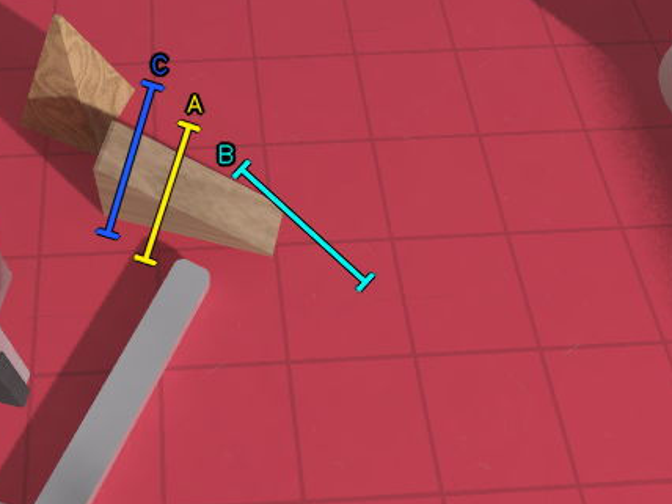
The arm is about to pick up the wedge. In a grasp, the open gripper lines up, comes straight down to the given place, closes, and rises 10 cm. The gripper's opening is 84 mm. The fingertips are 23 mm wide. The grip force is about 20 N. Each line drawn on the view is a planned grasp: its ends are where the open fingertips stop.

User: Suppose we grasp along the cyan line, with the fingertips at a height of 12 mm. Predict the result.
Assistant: A finger catches its edge, and pushes it aside.
